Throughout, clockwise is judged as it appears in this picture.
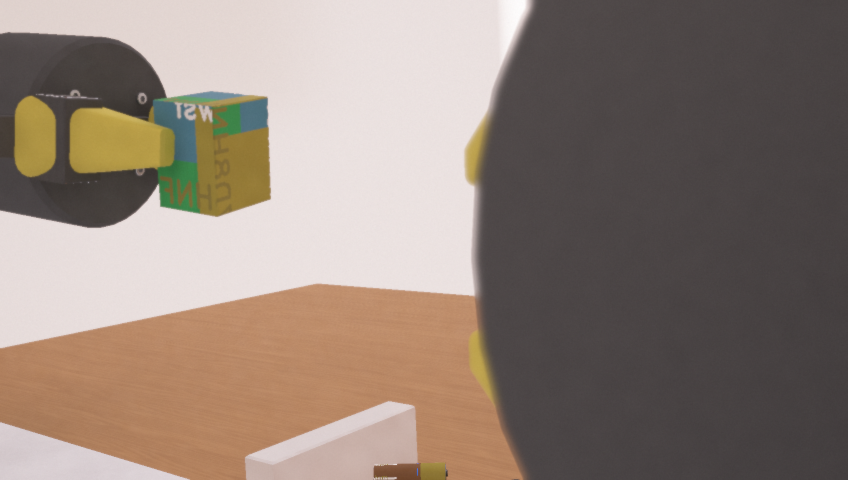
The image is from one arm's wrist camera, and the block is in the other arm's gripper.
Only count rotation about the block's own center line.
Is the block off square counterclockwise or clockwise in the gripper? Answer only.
counterclockwise

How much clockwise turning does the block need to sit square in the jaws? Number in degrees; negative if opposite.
8
